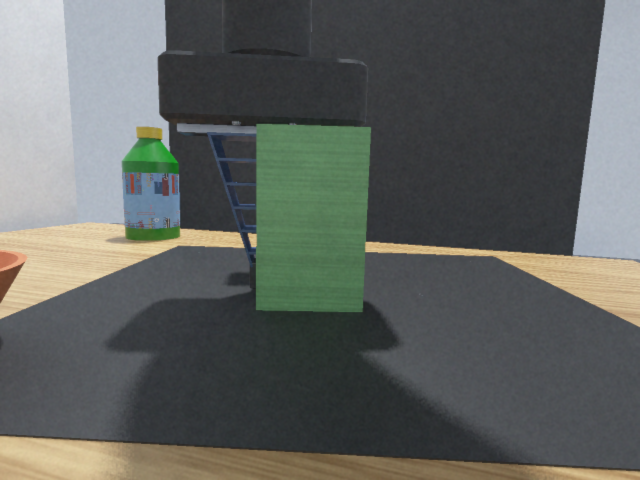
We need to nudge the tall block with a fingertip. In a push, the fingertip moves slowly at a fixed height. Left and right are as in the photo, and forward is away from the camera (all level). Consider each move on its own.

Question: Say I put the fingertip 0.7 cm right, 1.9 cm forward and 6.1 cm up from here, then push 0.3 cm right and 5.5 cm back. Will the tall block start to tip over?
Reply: Yes.

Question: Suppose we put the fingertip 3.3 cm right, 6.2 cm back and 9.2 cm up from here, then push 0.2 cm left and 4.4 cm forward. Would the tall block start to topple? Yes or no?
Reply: Yes

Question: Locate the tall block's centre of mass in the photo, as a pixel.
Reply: [311, 220]
